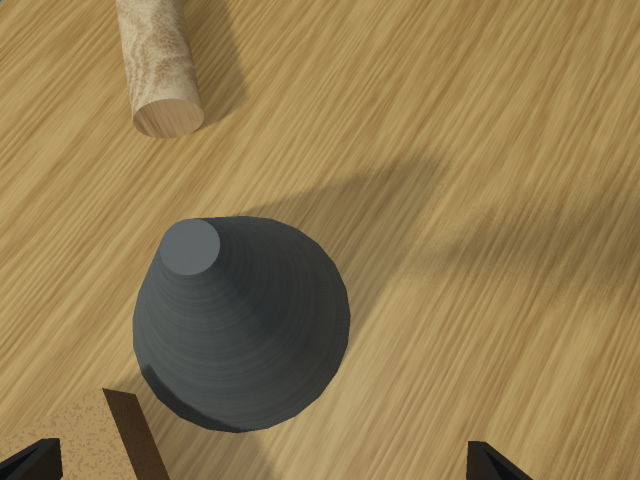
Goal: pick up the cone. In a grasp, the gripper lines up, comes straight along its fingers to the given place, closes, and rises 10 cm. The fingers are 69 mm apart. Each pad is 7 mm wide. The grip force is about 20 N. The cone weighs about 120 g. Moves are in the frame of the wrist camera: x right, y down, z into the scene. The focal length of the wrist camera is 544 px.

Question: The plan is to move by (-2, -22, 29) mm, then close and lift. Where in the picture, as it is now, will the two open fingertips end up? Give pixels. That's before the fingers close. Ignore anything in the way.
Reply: (115, 307) and (423, 308)

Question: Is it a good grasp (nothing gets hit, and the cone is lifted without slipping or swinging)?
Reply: No

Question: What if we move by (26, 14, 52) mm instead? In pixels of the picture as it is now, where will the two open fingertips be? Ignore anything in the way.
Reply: (252, 431) and (511, 433)

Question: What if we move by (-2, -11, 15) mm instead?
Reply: (85, 370) and (435, 373)

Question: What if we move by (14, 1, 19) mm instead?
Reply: (175, 422) and (511, 424)

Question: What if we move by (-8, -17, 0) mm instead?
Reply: (12, 355) and (418, 358)

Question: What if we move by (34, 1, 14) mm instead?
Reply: (267, 434) and (619, 436)

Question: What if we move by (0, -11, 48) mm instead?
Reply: (149, 338) and (416, 340)

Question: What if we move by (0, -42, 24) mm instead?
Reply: (114, 215) and (437, 216)

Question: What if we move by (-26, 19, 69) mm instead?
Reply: (83, 429) and (315, 431)
